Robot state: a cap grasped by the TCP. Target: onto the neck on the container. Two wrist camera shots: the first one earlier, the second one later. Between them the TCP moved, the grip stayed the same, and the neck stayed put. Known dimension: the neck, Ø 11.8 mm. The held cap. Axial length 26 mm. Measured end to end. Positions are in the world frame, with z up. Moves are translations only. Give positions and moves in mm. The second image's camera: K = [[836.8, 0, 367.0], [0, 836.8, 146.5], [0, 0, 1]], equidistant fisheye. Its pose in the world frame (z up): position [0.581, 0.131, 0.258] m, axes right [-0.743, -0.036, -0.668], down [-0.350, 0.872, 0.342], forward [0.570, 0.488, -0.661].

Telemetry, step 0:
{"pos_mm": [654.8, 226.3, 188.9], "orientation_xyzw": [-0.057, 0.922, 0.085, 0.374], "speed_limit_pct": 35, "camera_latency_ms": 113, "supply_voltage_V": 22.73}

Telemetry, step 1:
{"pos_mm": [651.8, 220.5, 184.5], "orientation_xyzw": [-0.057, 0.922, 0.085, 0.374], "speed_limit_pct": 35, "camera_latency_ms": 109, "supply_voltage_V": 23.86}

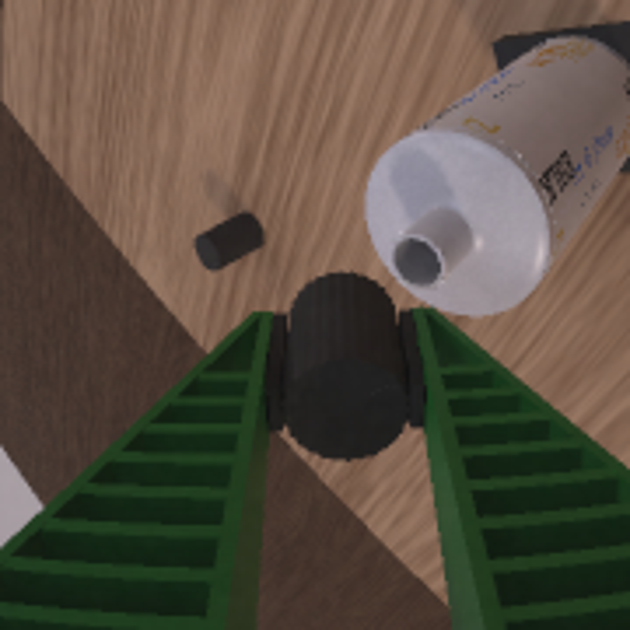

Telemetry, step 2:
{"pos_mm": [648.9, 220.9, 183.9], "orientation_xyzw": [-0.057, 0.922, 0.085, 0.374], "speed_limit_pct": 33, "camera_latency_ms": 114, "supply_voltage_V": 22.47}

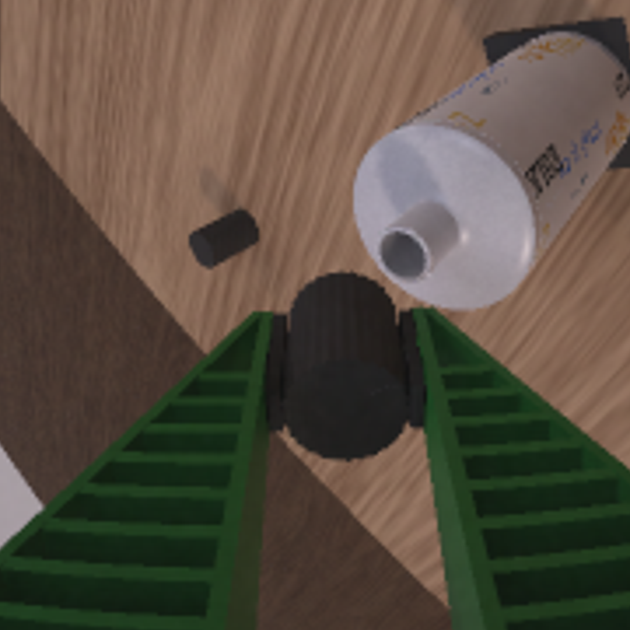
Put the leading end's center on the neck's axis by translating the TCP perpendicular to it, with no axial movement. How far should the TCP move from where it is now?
[0.1, -2.0, -0.2]
